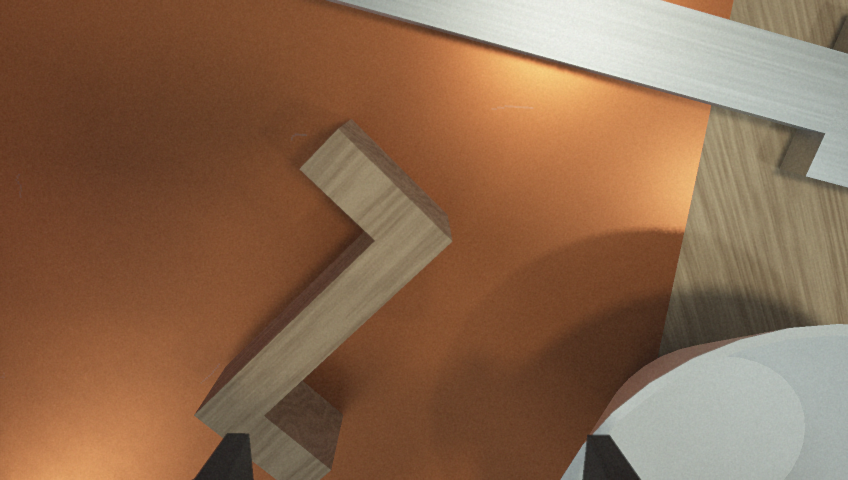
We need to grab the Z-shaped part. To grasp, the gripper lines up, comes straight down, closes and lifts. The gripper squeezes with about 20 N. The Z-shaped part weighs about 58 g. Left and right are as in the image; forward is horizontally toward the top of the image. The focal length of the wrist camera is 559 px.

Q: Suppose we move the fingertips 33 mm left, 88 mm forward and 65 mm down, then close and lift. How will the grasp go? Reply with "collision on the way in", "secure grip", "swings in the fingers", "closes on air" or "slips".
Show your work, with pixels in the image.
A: Open fingertips: [183, 100] and [447, 102]
Their height above the table: 14 mm
Way in: clear.
The fingers overlap it by 19 mm from their tips.
They meet a corner or a slope.
That's too steep for friction to hold.
Answer: slips
